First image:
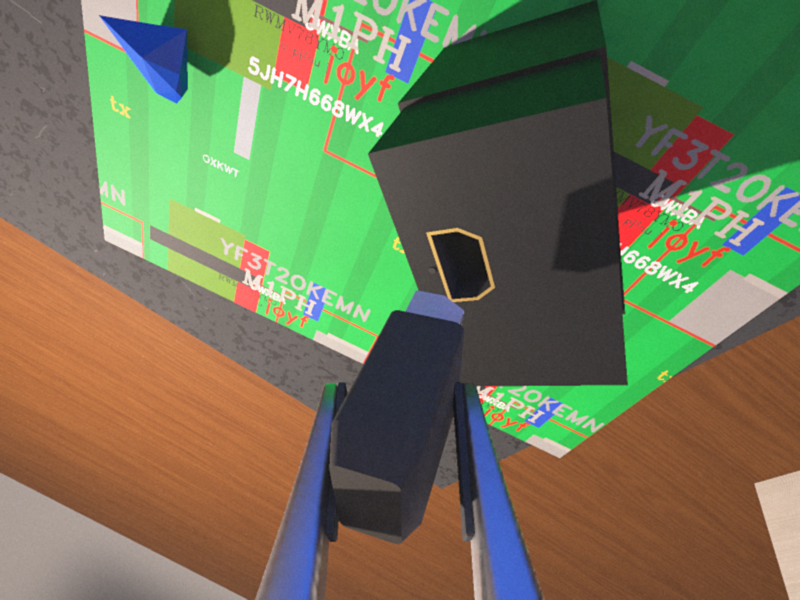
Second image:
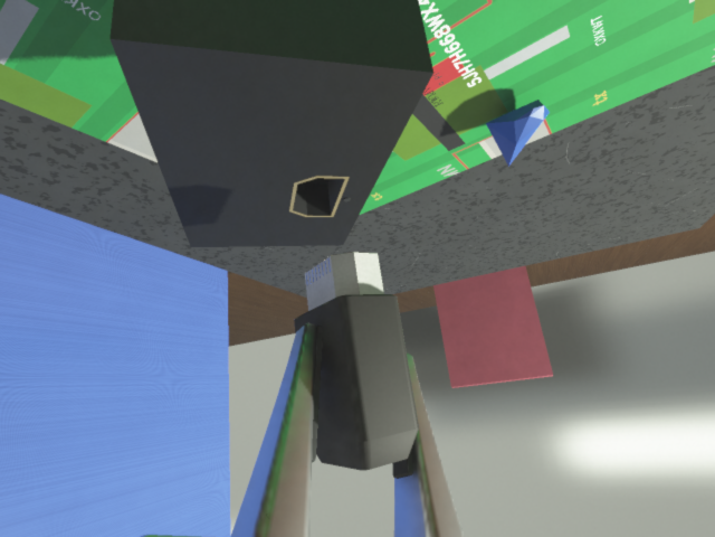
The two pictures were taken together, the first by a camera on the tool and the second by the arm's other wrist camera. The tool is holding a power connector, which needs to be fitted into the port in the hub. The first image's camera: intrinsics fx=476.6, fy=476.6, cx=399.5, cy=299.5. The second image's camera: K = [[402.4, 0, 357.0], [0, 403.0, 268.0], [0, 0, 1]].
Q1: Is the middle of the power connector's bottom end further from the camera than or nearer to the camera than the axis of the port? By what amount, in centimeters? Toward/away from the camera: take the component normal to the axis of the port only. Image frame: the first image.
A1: 0.43 cm further
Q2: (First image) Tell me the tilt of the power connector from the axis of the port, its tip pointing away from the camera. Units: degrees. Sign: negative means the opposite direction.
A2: 1
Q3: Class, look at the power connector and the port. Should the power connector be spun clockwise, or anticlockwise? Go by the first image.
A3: anticlockwise
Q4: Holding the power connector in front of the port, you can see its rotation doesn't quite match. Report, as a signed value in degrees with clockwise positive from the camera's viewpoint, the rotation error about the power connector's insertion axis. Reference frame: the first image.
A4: +18 degrees
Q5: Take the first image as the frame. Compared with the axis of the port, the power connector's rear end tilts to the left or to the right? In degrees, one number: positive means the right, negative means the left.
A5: -3
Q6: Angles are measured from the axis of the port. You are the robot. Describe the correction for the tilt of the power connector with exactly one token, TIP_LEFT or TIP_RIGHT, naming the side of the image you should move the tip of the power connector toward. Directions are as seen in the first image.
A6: TIP_LEFT
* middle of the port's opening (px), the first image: [463, 266]
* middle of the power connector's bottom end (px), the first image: [438, 328]
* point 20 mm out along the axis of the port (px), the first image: [448, 313]
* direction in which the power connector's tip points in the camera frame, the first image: [0.32, -0.60, 0.73]
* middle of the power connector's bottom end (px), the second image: [336, 265]
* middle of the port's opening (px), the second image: [316, 198]
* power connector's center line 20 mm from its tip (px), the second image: [346, 340]
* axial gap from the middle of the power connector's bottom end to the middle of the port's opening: 2.15 cm
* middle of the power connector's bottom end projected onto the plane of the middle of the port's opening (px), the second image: [329, 193]
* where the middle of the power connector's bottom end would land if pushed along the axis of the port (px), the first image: [454, 276]
